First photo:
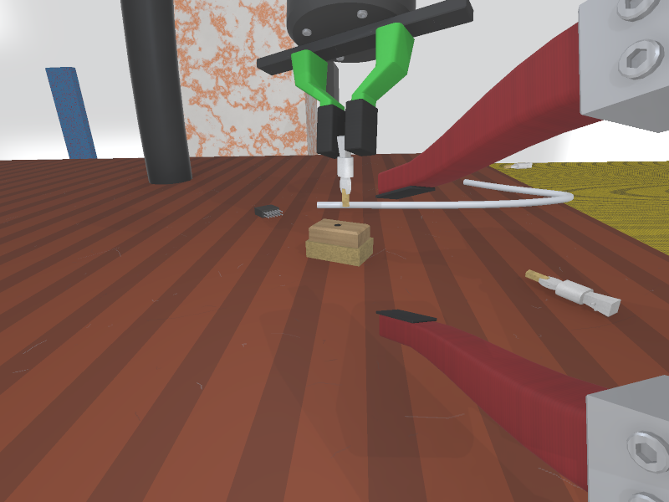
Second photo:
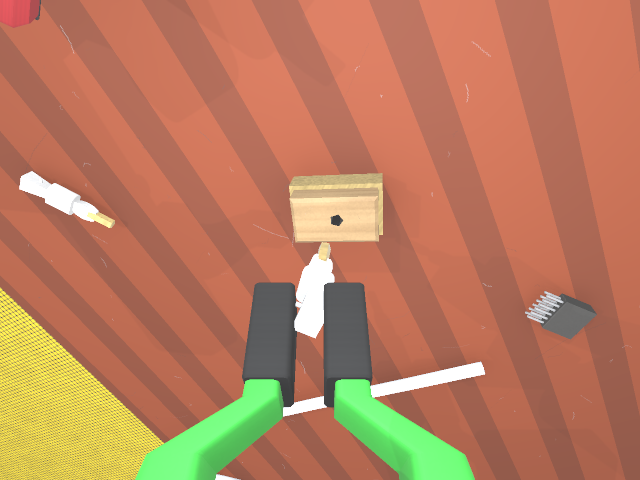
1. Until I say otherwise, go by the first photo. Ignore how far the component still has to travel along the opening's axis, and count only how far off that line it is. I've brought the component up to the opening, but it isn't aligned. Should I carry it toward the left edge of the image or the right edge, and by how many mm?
The left edge, 4.9 mm
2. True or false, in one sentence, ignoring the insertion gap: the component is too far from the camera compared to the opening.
True, it is too far from the camera.
